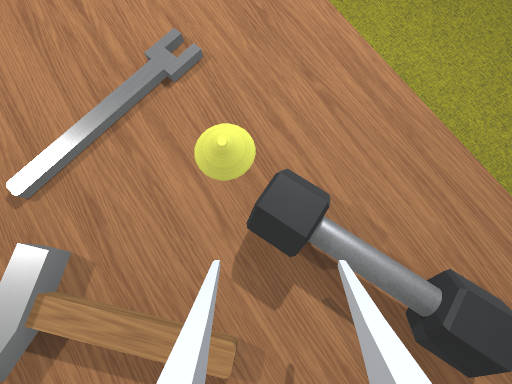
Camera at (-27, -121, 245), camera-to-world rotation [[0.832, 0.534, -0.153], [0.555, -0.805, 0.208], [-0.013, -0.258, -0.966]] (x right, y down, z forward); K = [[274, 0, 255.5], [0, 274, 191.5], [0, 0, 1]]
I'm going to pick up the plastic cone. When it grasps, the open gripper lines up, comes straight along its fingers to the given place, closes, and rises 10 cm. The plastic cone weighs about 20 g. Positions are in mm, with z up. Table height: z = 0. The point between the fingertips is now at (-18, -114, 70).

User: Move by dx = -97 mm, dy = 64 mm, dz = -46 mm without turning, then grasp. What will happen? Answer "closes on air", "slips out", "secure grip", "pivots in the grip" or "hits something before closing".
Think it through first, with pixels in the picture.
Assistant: Open fingertips: (180, 138) and (262, 137)
Their height above the table: 25 mm
Way in: clear.
Between the pads: nothing. They close 2 mm to the side of it.
Answer: closes on air
